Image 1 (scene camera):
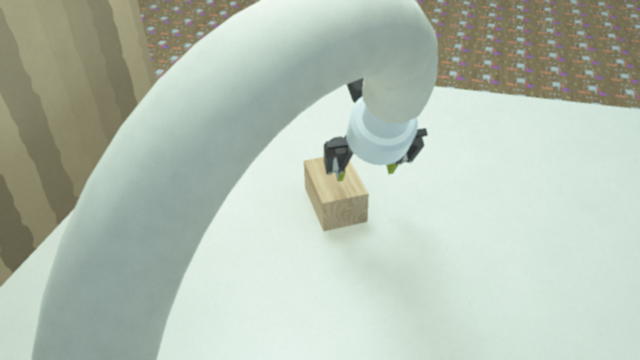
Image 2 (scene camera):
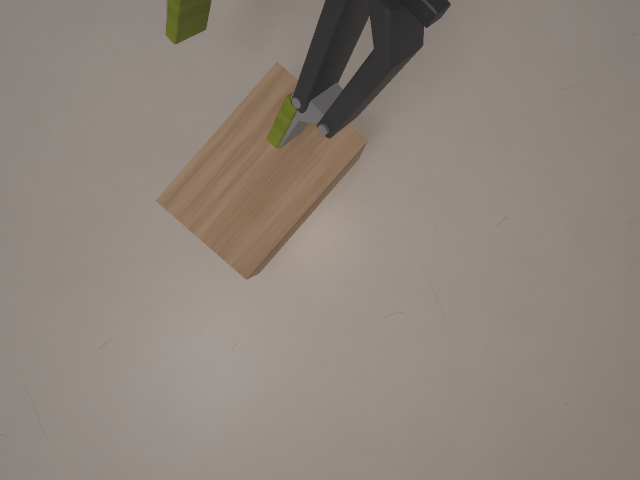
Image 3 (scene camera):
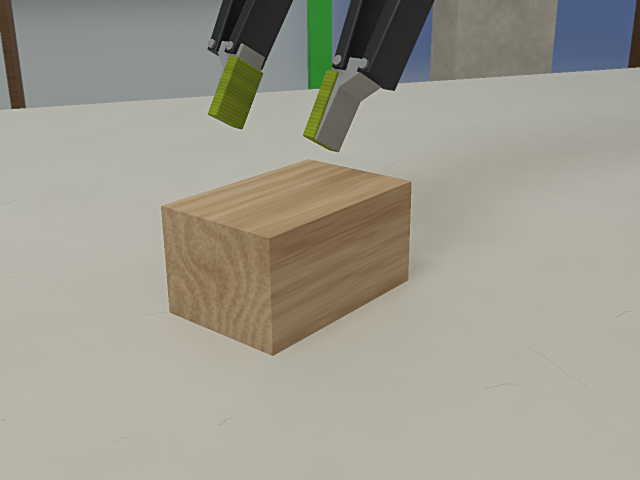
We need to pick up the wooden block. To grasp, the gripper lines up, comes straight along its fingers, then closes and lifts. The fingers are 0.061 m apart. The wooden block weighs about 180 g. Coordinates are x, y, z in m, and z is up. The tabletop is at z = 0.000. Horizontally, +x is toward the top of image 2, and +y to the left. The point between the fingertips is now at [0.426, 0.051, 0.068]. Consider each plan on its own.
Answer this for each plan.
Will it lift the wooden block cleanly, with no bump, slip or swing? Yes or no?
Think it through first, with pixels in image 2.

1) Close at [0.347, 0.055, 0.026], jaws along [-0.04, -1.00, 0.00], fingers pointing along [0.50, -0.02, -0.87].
Open fingertips: [190, 244] and [296, 248]
Their height above the table: 0.026 m
Way in: clear.
The fingers overlap it by 0.029 m from their tips.
They meet a corner or a slope.
That's too steep for friction to hold.
Answer: No

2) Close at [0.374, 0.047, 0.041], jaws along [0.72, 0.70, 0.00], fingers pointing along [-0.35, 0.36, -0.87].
Open fingertips: [213, 156] and [292, 237]
Their height above the table: 0.041 m
Way in: a finger hits the wooden block at [224, 122].
Answer: No
